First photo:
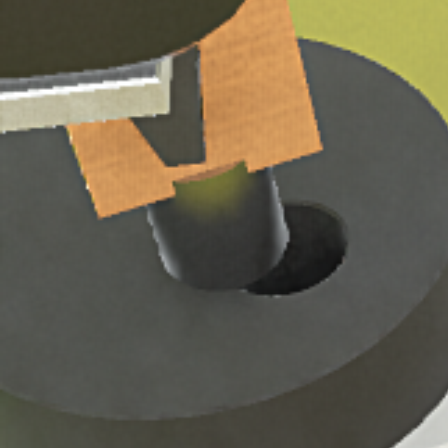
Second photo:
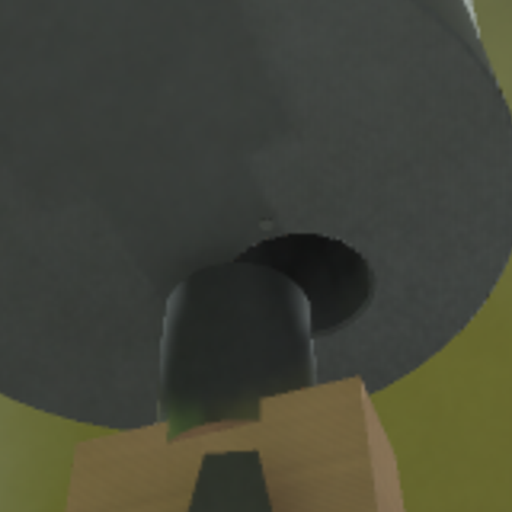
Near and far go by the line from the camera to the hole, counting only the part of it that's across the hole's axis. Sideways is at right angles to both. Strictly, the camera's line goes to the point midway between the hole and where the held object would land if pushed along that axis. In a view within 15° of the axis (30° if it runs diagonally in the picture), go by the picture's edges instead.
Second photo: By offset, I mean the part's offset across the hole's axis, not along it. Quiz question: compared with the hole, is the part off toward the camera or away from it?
Away from it
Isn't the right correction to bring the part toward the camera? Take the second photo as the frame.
Yes
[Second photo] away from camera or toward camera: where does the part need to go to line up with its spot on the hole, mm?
toward camera, 1 mm
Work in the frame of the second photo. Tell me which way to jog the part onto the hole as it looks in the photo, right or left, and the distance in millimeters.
Right, 9 millimeters
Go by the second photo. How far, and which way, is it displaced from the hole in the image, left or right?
9 mm left
